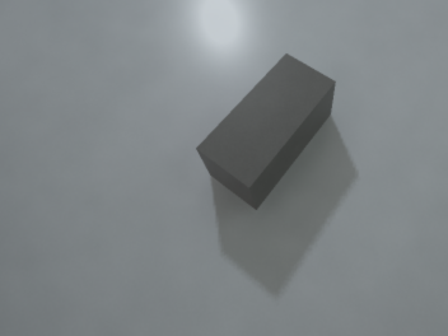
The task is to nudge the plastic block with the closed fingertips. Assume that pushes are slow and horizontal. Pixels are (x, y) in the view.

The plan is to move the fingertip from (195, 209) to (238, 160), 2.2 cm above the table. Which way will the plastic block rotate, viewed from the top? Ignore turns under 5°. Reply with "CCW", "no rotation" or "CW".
no rotation
